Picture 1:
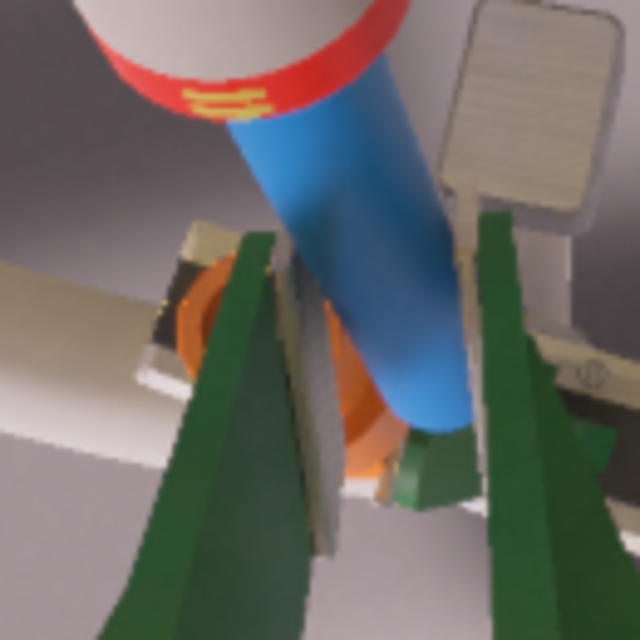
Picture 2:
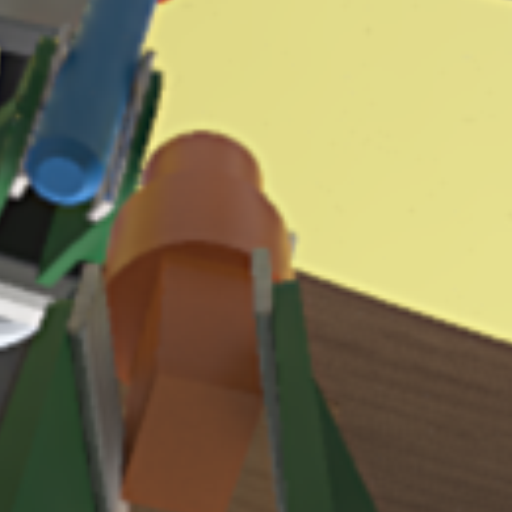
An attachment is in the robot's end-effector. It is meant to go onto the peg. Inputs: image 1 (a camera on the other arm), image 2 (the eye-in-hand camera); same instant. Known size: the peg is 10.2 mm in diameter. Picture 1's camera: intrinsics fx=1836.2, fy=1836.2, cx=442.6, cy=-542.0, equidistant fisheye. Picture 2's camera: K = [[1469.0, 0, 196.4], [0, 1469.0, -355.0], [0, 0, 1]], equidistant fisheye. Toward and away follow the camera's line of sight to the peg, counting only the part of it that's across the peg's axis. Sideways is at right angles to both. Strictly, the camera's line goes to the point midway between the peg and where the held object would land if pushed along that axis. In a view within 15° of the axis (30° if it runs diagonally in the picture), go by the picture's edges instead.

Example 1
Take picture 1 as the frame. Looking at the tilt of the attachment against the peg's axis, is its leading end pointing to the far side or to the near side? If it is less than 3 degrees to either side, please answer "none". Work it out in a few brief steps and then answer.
Leading end at (258, 328)
50 mm back along its center line: (345, 409)
If it were straight, that would be at (366, 480)
The difference has a component of 69.9 px to the far side
At about 8.19 px/mm, that's 69.9 / 8.19 = 8.5 mm
Its tail end leans asin(8.5 / 50) = 10° that way, so its leading end points to the near side
So: near side

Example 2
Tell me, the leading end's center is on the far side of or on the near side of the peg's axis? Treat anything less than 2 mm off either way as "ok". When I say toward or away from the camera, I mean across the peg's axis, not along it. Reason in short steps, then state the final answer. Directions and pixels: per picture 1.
Picture 1: leading end at (258, 328), peg at (445, 381)
Picture 2: leading end at (202, 184), peg at (60, 178)
Let g be the gap along the axis, d the offset away from picture 1's camera, and s the offset to the right in picture 1
s ≈ -11.4 mm
In picture 1 it looks -11.1 mm out along the axis: 0.36 g - 0.93 d - 0.09 s = -11.1
In picture 2 it looks -4.8 mm out along the axis: 0.58 g - 0.74 d - 0.35 s = -4.8
Solving: g = 2.9 mm, d = 14.2 mm
So: far side

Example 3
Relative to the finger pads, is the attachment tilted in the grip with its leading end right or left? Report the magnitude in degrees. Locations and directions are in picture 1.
1 degree left

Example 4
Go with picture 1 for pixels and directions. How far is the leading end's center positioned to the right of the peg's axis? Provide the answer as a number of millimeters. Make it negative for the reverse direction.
-11.4
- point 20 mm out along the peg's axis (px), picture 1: (478, 448)
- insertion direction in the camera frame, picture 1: [-0.15, -0.73, -0.66]
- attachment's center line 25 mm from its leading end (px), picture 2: (198, 281)
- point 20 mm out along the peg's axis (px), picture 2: (27, 271)
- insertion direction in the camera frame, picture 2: [0.11, -0.22, 0.97]
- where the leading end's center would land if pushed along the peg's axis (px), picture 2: (204, 172)
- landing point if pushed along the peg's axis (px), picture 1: (250, 316)
